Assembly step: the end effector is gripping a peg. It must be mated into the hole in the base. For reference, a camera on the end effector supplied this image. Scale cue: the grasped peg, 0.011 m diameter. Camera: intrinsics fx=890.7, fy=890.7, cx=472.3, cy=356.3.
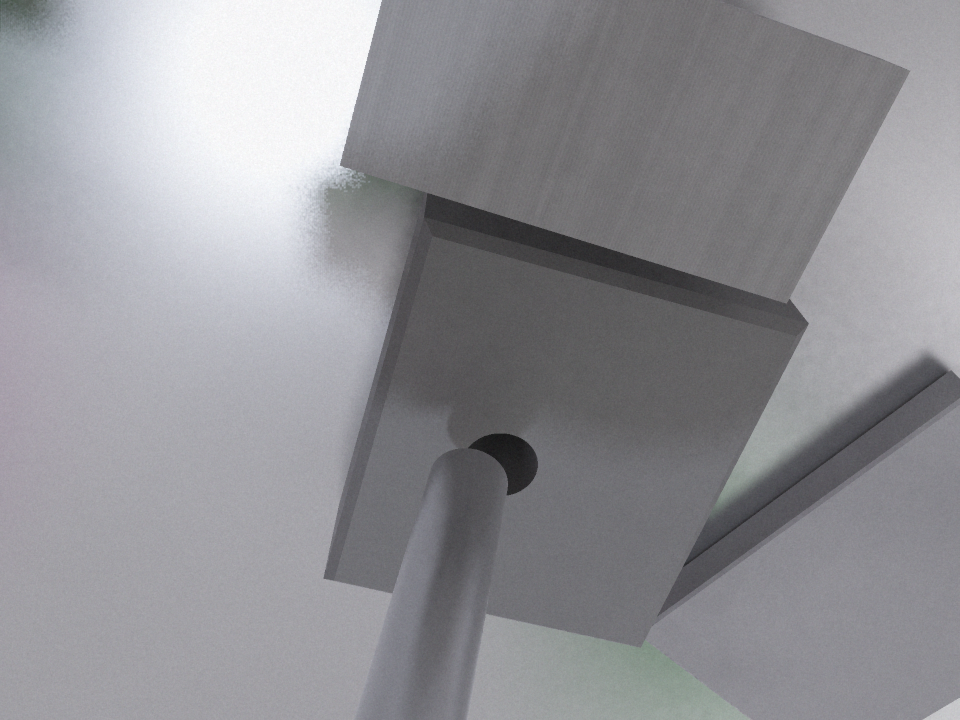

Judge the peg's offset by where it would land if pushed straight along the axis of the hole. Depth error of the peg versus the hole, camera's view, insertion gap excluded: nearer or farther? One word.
nearer
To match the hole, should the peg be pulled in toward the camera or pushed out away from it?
Pushed out
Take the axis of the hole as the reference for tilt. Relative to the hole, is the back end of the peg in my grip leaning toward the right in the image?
No
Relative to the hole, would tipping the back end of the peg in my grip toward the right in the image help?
Yes
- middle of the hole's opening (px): (499, 465)
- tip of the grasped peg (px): (468, 481)
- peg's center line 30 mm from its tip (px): (429, 643)
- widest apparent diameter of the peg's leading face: 79 px
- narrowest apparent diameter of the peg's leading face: 64 px
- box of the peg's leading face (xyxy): [429, 448, 507, 513]
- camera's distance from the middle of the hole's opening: 13.7 cm
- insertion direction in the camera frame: [0.00, -0.47, 0.88]
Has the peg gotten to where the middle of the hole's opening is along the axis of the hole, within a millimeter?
no
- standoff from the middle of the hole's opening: 11 mm
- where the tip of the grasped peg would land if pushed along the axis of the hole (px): (468, 436)
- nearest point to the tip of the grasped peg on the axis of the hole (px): (502, 511)
